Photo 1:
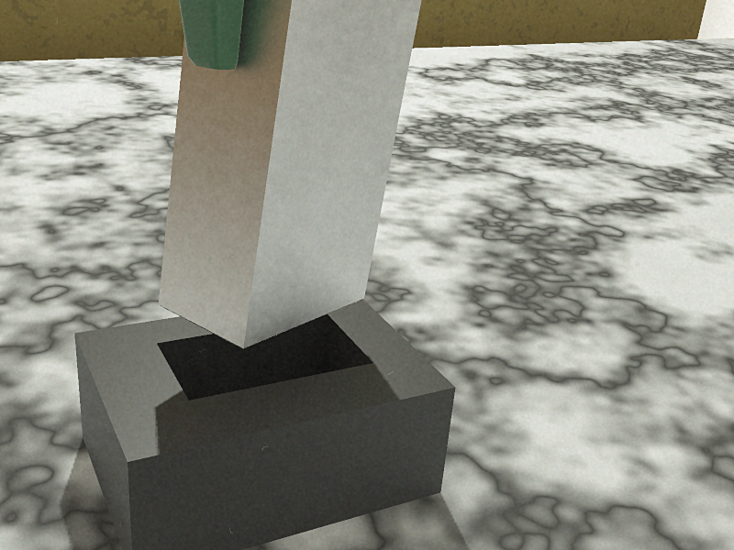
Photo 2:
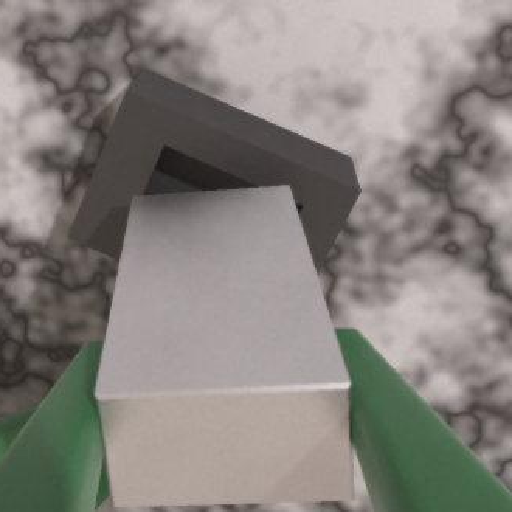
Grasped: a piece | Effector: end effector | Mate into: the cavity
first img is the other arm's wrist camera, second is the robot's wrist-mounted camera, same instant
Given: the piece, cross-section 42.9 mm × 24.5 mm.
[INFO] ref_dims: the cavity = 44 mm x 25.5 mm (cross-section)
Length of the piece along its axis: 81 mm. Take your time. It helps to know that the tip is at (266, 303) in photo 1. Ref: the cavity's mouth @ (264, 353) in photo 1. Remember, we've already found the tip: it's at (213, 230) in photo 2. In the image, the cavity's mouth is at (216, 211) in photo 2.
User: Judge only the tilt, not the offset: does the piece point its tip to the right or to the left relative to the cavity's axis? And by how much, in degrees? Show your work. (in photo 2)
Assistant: Tip at (213, 230)
50 mm back along its center line: (219, 340)
If it were straight, that would be at (194, 331)
The difference has a component of 27.2 px to the right
At about 4.76 px/mm, that's 27.2 / 4.76 = 5.7 mm
Its tail end leans asin(5.7 / 50) = 7° that way, so its tip points to the left
=> Left, 7°

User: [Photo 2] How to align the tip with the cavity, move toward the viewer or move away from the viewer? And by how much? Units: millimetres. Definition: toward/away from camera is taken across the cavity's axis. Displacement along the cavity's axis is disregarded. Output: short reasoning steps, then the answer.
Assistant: Photo 2: tip at (213, 230), cavity at (216, 211)
Photo 1: tip at (266, 303), cavity at (264, 353)
Let g be the gap along the axis, d the offset away from photo 2's camera, and s the offset to the right in photo 2
s ≈ 0.3 mm
In photo 2 it looks 5.1 mm out along the axis: 0.41 g + 0.91 d = 5.1
In photo 1 it looks 11.2 mm out along the axis: 0.86 g - 0.42 d + 0.29 s = 11.2
Solving: g = 12.8 mm, d = -0.2 mm
=> Away, 0.2 mm

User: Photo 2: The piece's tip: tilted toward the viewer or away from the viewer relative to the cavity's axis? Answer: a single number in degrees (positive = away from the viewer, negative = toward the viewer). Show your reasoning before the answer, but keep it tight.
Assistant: If it were straight, the piece would be seen about 26° from end-on
It's seen about 28° from end-on
Its tail end leans 28 - 26 = 2° away from the viewer, so its tip points toward the viewer
=> -2

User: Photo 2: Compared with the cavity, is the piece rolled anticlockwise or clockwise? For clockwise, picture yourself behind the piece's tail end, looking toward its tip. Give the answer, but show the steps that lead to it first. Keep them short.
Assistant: Across its tip, its midline runs from (139, 235) to (289, 224)
Matched to the cavity, that would run from (144, 203) to (282, 256)
So it's rolled about 28° anticlockwise
=> Anticlockwise

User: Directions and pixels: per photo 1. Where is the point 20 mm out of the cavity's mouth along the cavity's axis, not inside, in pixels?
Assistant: (267, 275)

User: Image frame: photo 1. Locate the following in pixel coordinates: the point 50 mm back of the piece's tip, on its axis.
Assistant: (299, 84)

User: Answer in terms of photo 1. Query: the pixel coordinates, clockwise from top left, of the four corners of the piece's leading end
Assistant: (162, 307), (286, 267), (360, 300), (242, 349)

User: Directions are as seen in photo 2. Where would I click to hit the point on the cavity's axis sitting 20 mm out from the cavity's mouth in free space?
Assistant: (210, 241)

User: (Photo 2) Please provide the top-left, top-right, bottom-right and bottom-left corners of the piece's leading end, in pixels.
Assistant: (135, 197), (286, 186), (291, 262), (144, 271)

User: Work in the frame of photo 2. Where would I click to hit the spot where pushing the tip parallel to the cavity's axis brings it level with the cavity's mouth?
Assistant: (217, 211)

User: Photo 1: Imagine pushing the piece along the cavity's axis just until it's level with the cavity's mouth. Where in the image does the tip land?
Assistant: (265, 352)

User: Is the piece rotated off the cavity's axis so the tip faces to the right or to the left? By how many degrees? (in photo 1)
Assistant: Left, 6°
